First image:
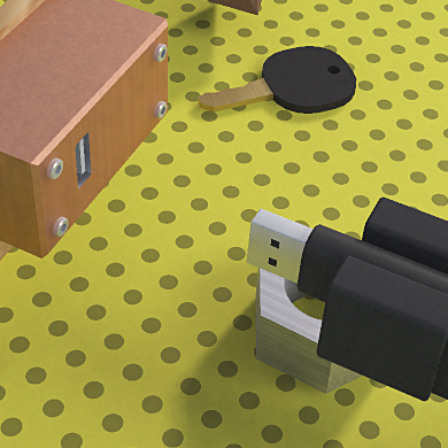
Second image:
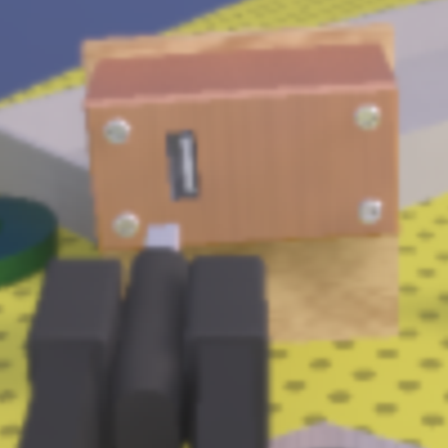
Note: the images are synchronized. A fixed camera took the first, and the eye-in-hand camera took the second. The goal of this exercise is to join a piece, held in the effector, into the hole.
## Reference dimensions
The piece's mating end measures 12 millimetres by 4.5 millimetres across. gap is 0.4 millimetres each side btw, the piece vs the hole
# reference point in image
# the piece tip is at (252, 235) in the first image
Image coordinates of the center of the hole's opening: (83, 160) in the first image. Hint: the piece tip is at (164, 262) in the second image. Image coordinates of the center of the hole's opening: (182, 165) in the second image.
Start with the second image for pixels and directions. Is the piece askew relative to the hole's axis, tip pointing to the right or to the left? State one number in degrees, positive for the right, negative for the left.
0
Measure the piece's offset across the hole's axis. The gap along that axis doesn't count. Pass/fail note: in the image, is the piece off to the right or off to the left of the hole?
Off to the left
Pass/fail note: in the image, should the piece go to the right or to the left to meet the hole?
To the right
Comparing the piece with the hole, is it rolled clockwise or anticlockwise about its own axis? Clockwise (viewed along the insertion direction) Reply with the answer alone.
Clockwise
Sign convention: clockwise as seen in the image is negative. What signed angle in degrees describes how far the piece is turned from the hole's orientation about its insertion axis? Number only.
-3
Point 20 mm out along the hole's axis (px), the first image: (166, 193)
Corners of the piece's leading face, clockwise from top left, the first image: (260, 207), (255, 249), (245, 262), (250, 221)
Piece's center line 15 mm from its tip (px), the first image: (321, 263)
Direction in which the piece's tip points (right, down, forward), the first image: [-0.90, -0.34, 0.27]
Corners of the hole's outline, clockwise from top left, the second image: (164, 132), (195, 130), (200, 199), (170, 201)
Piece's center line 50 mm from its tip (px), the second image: (146, 441)
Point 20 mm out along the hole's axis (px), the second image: (178, 207)
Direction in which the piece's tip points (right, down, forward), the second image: [0.00, -0.47, 0.88]
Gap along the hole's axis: 4.08 cm
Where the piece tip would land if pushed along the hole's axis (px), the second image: (174, 168)
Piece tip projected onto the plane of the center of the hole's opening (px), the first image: (79, 166)
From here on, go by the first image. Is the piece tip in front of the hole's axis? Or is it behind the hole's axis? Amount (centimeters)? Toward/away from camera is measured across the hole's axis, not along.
In front, 0.07 cm
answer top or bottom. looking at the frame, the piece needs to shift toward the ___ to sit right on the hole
top
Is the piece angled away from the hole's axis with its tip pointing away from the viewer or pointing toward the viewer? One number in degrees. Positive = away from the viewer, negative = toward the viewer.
0
